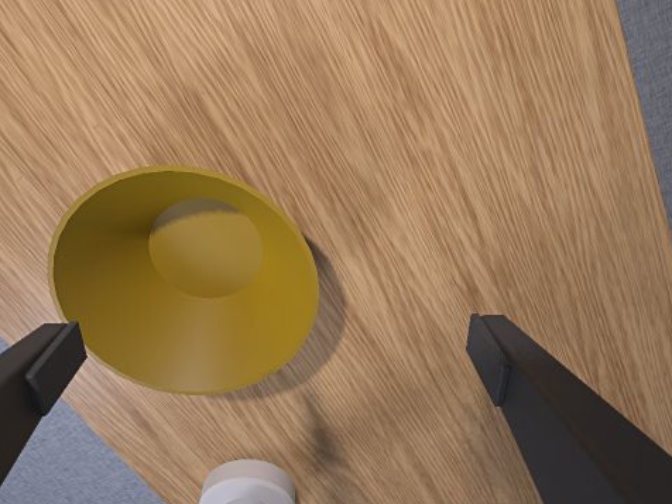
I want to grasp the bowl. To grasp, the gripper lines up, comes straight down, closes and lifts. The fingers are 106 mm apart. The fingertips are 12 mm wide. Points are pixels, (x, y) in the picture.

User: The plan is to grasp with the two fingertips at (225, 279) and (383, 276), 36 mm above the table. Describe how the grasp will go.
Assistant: It swings in the fingers, since they grip too far from its center of mass.
